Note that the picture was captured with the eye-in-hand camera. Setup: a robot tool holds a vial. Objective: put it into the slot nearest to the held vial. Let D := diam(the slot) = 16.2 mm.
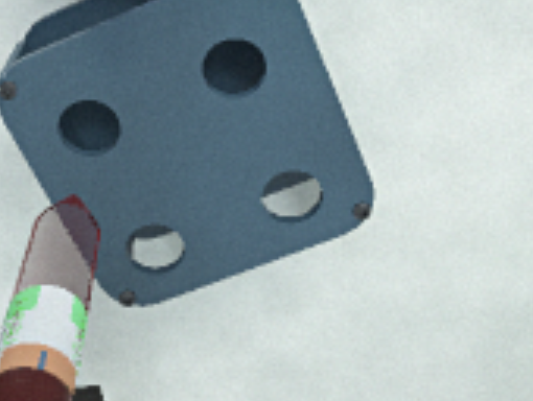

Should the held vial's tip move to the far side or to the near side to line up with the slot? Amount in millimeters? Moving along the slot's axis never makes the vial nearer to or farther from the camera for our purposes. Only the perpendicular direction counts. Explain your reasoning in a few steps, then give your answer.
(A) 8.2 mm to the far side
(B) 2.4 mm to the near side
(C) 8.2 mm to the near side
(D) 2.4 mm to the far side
Leading end at (73, 201), slot at (89, 128)
Gap along the axis ≈ 39.5 mm
Pushed straight in, it lands at (92, 120)
Its miss has a component of 8.5 px to the near side
Scale that way ≈ 3.52 px/mm
Offset = 8.5 / 3.52 = 2.4 mm
So: D
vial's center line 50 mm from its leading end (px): (33, 375)
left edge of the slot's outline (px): (58, 121)
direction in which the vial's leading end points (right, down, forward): [0.00, -0.37, 0.93]
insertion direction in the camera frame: [0.00, -0.37, 0.93]
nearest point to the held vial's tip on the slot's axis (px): (70, 211)
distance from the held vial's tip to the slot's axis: 2.4 mm
